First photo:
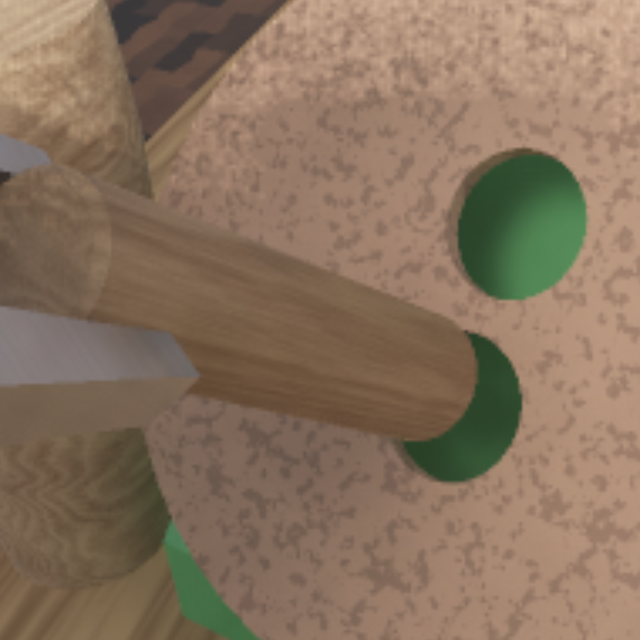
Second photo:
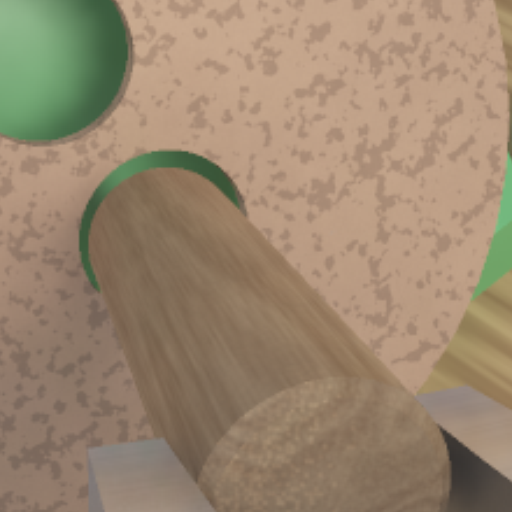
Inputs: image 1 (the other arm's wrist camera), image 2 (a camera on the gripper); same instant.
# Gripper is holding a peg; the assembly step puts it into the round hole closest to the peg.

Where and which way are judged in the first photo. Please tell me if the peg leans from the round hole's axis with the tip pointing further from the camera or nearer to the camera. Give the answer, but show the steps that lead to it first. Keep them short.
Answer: If it were straight, the peg would be seen about 29° from end-on
It's seen about 32° from end-on
Its tail end leans 32 - 29 = 3° further from the camera, so its tip points nearer to the camera
Answer: Nearer
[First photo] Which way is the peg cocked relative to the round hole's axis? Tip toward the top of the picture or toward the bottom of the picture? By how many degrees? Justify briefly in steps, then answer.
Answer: Tip at x=423, y=377
50 mm back along its center line: x=246, y=324
If it were straight, that would be at x=257, y=345
The difference has a component of 18.7 px toward the top of the picture
At about 6.89 px/mm, that's 18.7 / 6.89 = 2.7 mm
Its tail end leans asin(2.7 / 50) = 3° that way, so its tip points toward the bottom of the picture
Answer: Down, 3°
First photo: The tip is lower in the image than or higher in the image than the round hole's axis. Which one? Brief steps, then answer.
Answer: Tip at x=423, y=377, round hole at x=451, y=406
Gap along the axis ≈ 11.7 mm
Pushed straight in, it lands at x=452, y=383
Its miss has a component of 22.3 px toward the top of the picture
Scale that way ≈ 5.31 px/mm
Offset = 22.3 / 5.31 = 4.2 mm
Answer: Higher
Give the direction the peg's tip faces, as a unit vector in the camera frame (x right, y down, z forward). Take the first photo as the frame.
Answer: [0.38, 0.16, 0.91]
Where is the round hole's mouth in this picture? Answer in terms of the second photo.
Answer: x=165, y=236
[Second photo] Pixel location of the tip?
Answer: x=162, y=239
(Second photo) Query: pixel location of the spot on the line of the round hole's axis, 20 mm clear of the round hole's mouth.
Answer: x=196, y=269
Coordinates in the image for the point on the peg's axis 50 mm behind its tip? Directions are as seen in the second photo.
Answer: x=230, y=349
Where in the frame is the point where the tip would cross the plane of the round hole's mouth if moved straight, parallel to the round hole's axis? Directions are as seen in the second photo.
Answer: x=145, y=221
